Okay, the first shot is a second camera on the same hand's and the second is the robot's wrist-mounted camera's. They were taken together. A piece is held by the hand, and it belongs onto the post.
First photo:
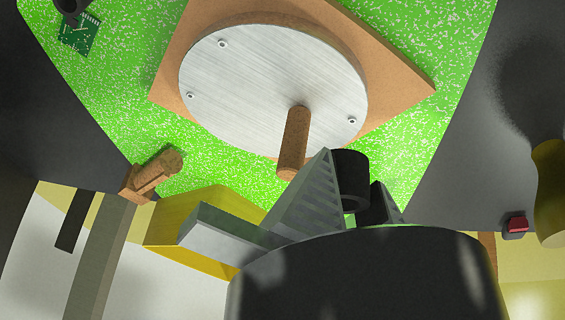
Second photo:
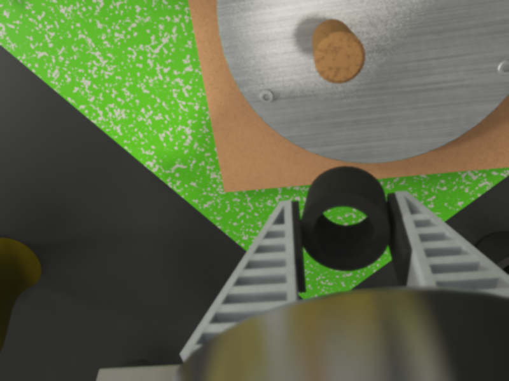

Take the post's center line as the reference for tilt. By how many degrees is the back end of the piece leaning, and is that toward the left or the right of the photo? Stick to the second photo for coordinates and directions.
6°, toward the left.
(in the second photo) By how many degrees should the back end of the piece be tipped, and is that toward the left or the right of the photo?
6°, toward the right.
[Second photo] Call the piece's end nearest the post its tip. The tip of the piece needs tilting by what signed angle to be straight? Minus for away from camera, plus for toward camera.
+3°
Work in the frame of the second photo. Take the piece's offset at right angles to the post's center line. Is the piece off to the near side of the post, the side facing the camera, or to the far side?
far
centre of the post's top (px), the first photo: (288, 176)
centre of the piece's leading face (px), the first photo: (341, 161)
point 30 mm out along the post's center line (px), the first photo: (278, 232)
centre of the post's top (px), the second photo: (339, 58)
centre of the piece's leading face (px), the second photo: (345, 201)
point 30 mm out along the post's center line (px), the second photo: (350, 82)
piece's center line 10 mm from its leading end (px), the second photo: (344, 218)
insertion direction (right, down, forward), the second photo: [0.10, -0.43, 0.90]
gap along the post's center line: 0.75 cm
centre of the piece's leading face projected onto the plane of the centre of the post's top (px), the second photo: (343, 190)
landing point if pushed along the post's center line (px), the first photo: (342, 146)
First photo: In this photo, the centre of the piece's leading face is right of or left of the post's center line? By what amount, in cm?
2.25 cm right
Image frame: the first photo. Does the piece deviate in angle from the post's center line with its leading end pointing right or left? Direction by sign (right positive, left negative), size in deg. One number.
-4
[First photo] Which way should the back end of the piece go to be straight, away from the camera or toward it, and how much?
Toward the camera, 5 degrees.
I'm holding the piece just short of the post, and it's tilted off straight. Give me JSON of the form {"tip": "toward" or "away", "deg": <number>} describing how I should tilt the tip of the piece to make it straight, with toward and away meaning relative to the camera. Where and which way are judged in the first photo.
{"tip": "away", "deg": 5}
